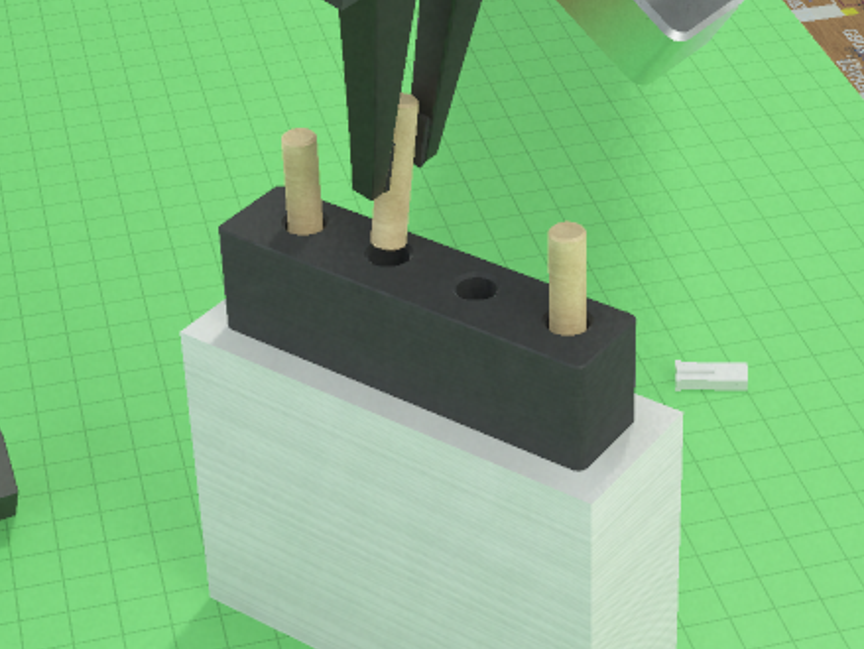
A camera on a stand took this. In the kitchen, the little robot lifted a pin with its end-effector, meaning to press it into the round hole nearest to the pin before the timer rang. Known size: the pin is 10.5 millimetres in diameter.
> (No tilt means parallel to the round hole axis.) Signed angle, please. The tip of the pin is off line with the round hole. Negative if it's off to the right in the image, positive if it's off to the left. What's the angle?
7°
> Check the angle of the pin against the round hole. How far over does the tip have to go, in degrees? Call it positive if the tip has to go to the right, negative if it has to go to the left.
+7°
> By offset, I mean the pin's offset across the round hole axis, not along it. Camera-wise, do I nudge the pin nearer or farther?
nearer
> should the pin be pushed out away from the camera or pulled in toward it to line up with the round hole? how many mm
pulled in toward the camera, 3.4 mm
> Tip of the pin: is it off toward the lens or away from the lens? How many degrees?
Toward the lens, 7°
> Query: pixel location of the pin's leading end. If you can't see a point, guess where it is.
[388, 244]
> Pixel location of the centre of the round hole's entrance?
[388, 253]
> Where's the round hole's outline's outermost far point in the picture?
[388, 241]
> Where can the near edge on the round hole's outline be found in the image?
[389, 264]
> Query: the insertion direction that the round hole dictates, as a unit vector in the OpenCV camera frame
[0.01, 0.85, 0.53]
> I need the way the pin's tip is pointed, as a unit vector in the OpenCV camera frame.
[-0.10, 0.91, 0.40]
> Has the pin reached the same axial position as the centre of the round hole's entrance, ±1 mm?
Yes
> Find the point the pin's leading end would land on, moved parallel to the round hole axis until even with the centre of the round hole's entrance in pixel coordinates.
[388, 246]
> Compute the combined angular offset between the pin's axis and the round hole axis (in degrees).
10 deg
